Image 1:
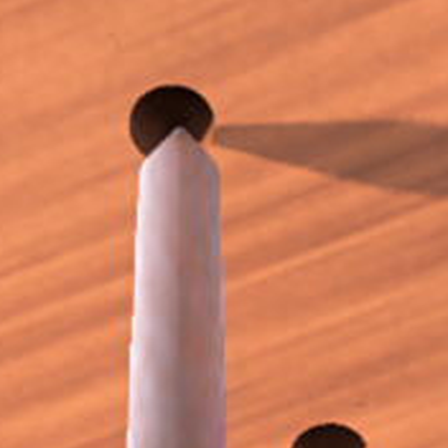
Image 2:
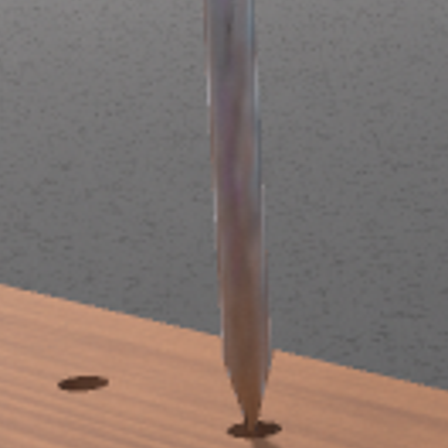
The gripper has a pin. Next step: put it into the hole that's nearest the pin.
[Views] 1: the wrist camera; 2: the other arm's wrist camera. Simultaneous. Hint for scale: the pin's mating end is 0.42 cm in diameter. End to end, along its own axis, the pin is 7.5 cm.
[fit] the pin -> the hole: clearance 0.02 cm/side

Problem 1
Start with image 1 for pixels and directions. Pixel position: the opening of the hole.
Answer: (172, 125)
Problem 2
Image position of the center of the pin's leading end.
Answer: (180, 132)
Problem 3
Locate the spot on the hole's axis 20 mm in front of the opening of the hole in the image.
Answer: (163, 291)
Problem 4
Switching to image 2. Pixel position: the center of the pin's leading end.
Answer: (251, 430)
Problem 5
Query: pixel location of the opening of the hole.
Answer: (254, 429)
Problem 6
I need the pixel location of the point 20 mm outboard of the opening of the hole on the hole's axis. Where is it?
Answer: (240, 195)
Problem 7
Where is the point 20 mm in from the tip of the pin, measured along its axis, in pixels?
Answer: (238, 195)
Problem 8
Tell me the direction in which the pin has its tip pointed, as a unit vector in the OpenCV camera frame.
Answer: [0.04, 0.95, 0.32]
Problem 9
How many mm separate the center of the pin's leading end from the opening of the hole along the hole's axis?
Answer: 0 mm
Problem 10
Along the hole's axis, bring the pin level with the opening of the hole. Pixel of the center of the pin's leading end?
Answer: (251, 432)
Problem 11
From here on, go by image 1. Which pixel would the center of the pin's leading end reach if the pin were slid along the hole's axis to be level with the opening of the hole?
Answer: (180, 131)
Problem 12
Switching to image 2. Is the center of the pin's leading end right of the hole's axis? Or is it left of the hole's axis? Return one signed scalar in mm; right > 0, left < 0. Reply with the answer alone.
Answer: 0
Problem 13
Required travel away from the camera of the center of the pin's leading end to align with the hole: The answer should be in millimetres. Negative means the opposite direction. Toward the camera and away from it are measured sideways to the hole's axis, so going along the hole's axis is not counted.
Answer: 1
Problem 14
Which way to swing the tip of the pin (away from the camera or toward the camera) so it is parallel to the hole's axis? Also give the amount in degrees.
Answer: 1° toward
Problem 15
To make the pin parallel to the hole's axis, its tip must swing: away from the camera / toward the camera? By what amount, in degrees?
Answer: 1° toward
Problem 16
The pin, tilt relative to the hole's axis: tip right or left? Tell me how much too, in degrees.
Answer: 0°
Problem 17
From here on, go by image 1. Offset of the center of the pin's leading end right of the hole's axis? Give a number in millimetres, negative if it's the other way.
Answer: 0
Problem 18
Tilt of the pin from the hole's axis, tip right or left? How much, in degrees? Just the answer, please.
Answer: 1° left
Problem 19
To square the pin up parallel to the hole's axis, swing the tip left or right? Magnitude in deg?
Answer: 1° right
